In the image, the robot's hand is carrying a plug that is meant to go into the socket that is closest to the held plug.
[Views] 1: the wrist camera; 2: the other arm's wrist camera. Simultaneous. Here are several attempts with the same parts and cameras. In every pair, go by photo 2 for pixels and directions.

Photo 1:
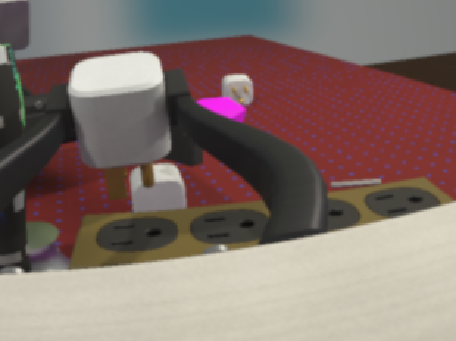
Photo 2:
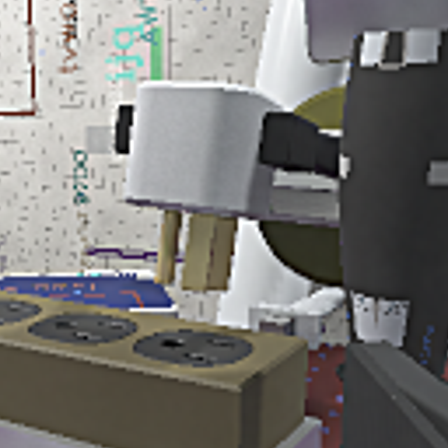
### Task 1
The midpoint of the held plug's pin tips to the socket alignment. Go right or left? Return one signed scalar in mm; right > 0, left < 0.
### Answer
2.1

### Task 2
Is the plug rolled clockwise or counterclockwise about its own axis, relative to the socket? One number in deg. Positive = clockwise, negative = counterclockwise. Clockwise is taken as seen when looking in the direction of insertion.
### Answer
-2

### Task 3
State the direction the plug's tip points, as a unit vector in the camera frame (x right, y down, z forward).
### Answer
[-0.12, 0.98, 0.17]

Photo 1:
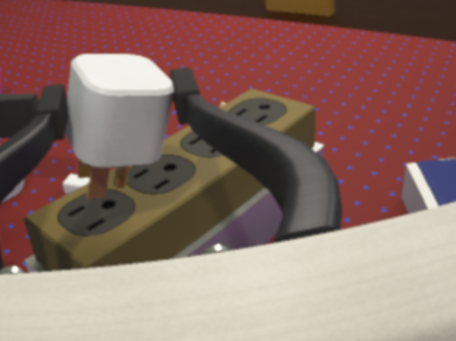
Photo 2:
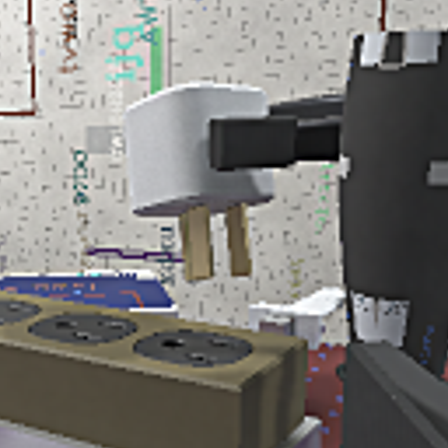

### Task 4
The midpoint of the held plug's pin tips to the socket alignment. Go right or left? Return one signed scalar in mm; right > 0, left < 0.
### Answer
-3.8

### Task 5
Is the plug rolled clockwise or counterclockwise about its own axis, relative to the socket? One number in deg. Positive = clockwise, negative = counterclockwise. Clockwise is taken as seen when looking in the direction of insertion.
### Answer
21

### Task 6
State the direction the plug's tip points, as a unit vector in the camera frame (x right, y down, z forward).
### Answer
[0.09, 0.99, 0.05]

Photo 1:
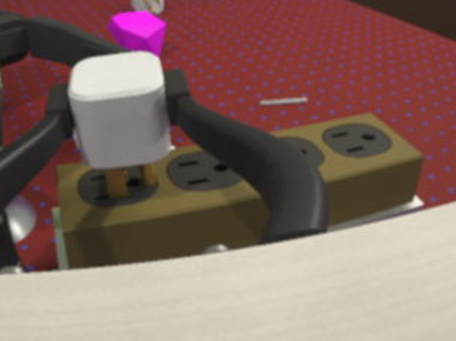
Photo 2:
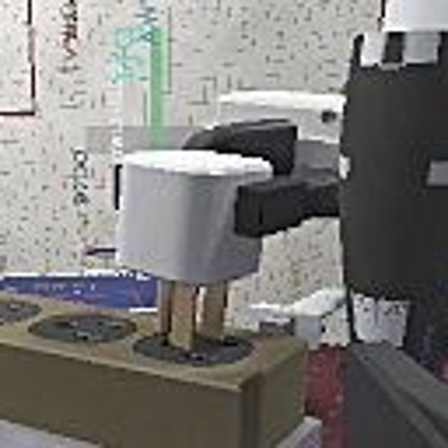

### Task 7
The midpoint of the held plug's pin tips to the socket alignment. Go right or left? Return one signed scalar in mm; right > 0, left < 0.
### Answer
3.1

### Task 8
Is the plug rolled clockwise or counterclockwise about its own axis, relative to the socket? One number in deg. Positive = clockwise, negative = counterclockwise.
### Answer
9

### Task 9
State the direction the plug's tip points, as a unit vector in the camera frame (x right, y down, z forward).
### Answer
[-0.05, 0.94, 0.34]
